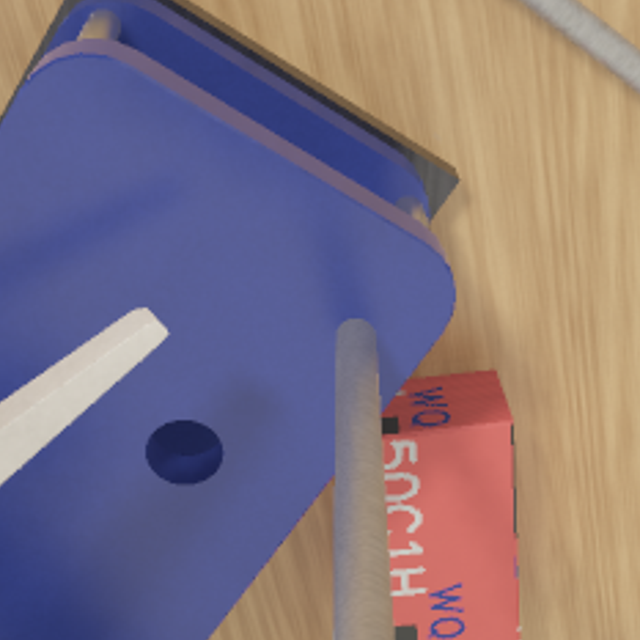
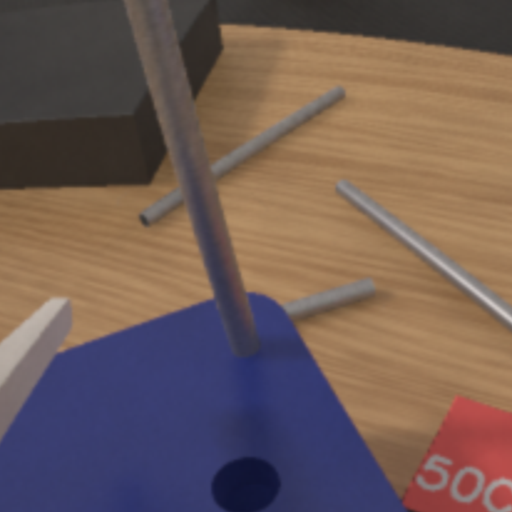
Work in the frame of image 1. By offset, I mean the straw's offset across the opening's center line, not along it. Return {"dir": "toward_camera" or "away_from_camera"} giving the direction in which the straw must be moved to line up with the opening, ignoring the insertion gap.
{"dir": "away_from_camera"}

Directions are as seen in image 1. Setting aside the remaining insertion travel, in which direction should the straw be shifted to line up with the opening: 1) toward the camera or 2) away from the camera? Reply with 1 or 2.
2

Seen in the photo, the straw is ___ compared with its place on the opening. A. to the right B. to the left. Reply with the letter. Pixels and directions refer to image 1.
A

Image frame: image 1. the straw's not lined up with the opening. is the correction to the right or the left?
to the left

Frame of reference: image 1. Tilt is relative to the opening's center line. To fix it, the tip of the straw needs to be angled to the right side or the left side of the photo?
It needs to be angled to the left side.

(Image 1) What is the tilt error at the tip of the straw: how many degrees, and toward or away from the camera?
3° away from the camera

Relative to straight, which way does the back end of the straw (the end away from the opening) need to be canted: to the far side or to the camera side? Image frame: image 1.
Far side
